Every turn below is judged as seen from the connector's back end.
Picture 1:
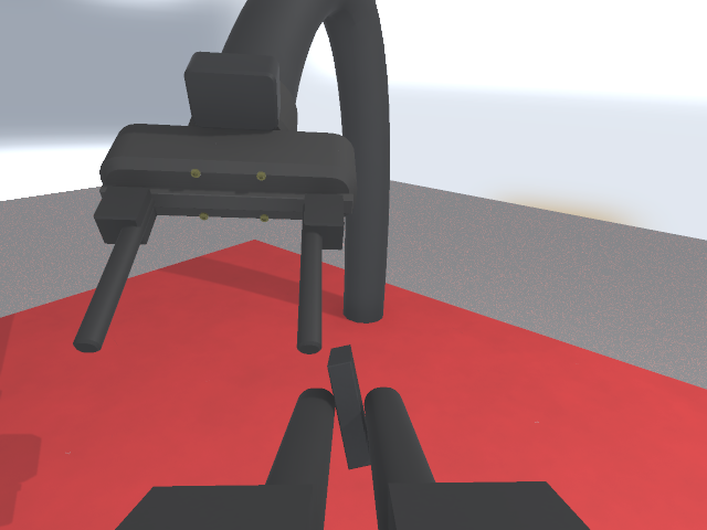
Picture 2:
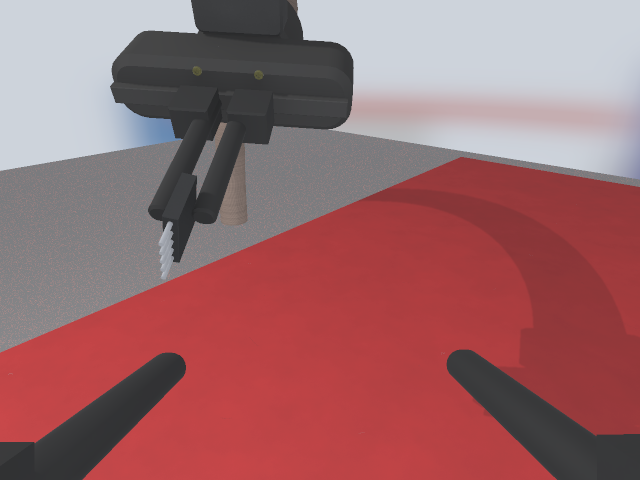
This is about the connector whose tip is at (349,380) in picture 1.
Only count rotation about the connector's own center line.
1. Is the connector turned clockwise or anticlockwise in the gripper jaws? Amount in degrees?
11.2° anticlockwise

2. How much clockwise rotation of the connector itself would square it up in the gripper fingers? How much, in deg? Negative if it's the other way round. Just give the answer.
11.2

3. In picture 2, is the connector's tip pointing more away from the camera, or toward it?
Toward
